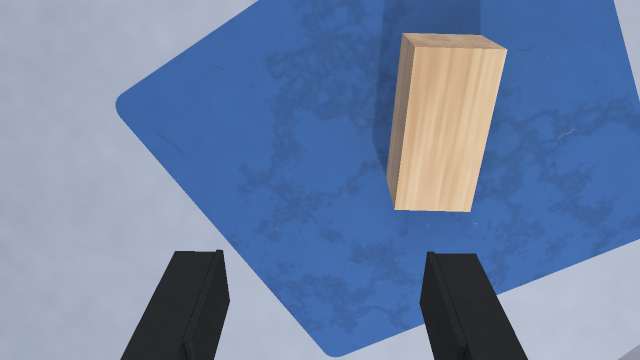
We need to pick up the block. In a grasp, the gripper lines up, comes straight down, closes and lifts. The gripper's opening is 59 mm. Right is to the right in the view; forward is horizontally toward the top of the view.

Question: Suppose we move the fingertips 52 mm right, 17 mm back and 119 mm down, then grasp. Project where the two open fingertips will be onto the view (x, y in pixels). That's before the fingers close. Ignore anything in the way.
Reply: (365, 157) and (470, 158)

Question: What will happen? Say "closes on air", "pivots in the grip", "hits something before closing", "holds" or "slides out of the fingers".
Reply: hits something before closing
